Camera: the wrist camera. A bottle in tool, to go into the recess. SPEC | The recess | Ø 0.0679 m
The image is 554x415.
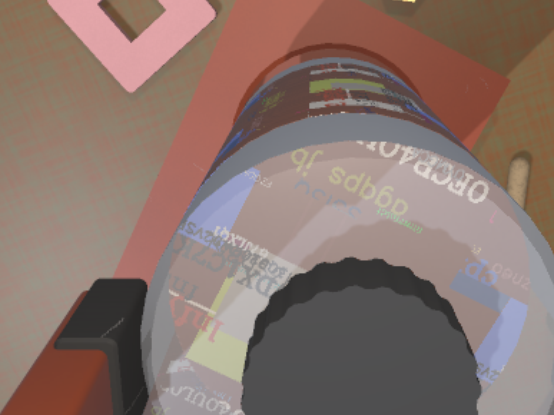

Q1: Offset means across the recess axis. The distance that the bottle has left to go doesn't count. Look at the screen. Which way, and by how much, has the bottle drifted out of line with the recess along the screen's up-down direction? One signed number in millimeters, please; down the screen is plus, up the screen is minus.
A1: -1.6 mm
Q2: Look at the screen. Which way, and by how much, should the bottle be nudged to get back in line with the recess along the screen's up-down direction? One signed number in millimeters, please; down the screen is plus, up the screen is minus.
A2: +1.6 mm
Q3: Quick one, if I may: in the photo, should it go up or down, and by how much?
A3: Down, 1.6 mm
